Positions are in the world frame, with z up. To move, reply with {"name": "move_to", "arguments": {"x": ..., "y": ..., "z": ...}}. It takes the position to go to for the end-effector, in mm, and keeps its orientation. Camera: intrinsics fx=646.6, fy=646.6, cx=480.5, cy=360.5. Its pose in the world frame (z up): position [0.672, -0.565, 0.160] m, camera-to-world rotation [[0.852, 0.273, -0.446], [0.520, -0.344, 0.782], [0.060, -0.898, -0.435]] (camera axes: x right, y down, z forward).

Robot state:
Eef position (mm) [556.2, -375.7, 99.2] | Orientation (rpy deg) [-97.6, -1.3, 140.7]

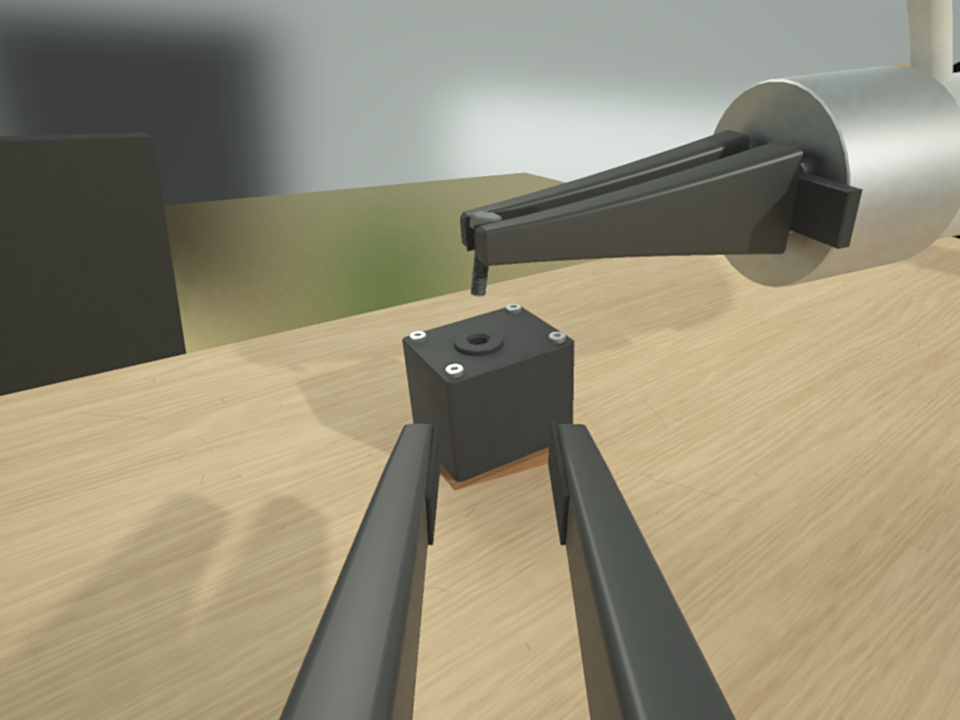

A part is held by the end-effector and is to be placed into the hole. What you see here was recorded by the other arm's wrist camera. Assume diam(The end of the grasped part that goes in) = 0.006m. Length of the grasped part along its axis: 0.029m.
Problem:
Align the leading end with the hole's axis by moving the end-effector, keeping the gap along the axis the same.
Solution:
{"name": "move_to", "arguments": {"x": 555.3, "y": -376.0, "z": 99.1}}
